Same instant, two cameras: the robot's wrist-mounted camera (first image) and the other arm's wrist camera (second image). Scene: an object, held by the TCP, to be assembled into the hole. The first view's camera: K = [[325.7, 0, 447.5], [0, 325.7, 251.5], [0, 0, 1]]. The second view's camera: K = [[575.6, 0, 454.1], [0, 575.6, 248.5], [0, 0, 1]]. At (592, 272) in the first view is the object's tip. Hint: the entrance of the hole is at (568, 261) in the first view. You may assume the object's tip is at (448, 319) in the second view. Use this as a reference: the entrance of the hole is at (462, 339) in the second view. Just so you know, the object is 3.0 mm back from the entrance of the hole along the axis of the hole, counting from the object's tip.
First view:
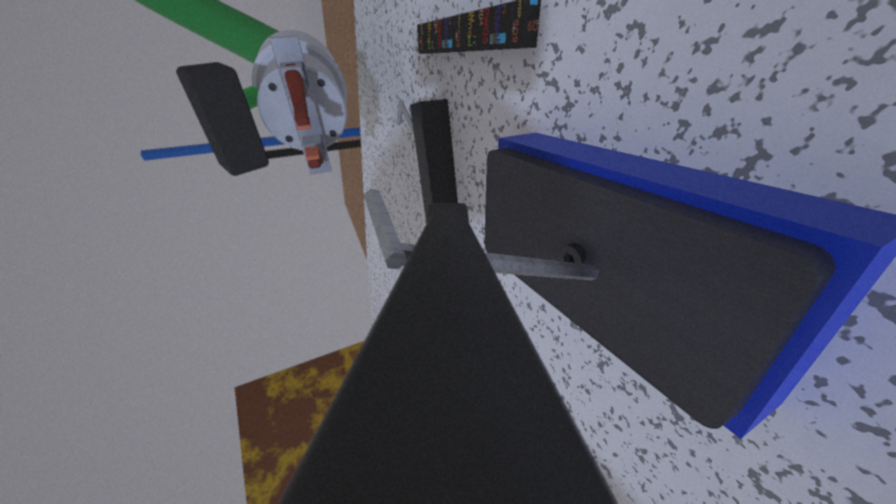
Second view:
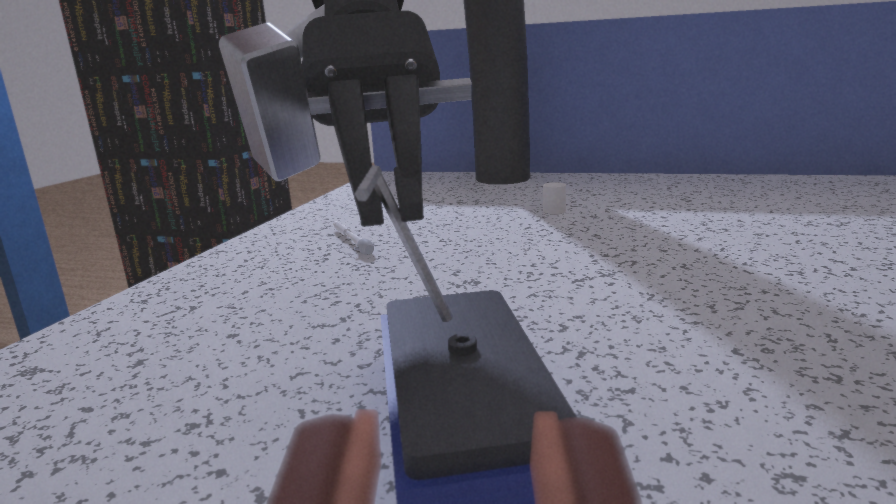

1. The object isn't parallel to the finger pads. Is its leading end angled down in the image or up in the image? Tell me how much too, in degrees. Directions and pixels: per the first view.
Down, 19°
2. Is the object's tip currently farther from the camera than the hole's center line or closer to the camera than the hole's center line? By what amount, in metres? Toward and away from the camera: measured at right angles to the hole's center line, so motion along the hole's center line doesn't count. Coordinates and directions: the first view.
Closer, 0.0110 m
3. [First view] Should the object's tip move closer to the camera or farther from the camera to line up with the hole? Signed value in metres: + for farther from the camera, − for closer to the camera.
0.0110
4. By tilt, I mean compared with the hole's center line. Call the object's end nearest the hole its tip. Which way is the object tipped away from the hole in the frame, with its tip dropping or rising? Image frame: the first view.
dropping
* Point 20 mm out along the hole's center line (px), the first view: (520, 277)
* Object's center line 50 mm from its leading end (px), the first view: (449, 259)
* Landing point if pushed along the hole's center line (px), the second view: (448, 326)
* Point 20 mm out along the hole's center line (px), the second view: (459, 288)
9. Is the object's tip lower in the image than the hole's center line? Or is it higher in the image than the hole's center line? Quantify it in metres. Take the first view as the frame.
Lower, 0.0060 m
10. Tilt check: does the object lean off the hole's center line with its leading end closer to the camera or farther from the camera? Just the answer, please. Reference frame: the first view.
Farther
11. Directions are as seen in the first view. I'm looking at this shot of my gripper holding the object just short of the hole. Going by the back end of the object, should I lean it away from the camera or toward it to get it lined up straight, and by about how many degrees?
Away from the camera, 14°
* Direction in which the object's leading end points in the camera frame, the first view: [0.85, 0.09, 0.51]
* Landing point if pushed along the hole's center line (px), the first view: (599, 270)
